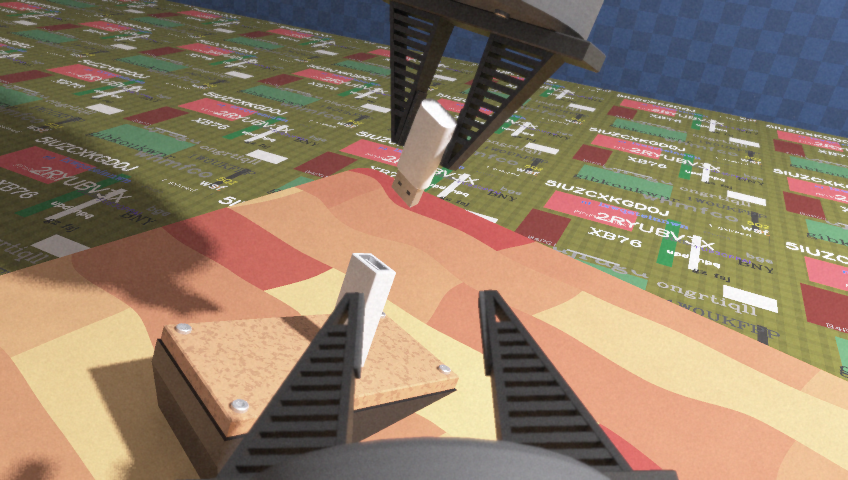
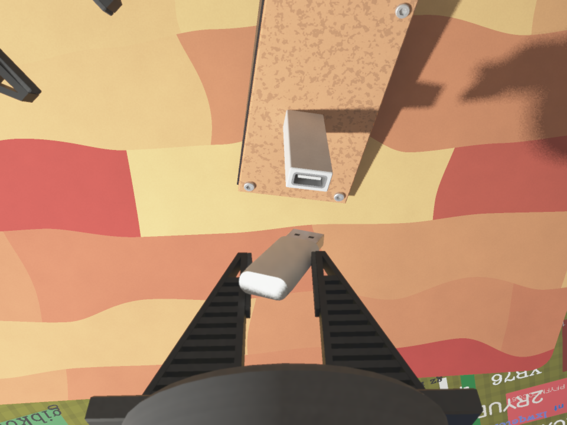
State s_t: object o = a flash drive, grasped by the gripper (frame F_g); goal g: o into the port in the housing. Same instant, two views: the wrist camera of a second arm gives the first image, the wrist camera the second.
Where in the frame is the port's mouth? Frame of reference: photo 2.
[309, 180]
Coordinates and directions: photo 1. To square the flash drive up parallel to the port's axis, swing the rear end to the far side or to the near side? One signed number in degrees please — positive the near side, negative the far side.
-34
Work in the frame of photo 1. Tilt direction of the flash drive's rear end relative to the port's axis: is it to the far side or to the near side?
near side
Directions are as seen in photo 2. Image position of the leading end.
[308, 236]
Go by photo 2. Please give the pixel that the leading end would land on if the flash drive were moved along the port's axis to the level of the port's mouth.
[303, 183]
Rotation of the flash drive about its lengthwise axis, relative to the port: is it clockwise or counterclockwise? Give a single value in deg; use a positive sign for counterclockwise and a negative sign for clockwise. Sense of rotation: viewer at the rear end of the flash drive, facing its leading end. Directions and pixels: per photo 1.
10
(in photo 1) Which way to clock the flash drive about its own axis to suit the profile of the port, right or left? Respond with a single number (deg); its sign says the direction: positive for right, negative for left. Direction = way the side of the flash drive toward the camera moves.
-10
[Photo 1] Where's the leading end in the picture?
[404, 195]
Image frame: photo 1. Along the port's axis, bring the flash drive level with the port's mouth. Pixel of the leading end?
[380, 264]
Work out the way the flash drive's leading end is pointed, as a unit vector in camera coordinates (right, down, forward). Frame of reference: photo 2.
[0.34, -0.27, 0.90]
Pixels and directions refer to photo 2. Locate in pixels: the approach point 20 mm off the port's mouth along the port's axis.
[312, 213]
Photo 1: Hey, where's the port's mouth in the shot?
[374, 262]
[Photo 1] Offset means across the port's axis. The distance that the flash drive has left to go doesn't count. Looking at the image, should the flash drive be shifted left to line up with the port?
Yes
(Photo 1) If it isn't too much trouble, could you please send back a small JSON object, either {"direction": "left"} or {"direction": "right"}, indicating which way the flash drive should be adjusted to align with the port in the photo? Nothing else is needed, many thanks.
{"direction": "left"}
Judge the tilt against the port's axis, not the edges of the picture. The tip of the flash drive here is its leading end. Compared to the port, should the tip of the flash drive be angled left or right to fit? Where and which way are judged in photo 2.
Left.
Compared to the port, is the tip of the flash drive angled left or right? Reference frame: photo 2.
Right.
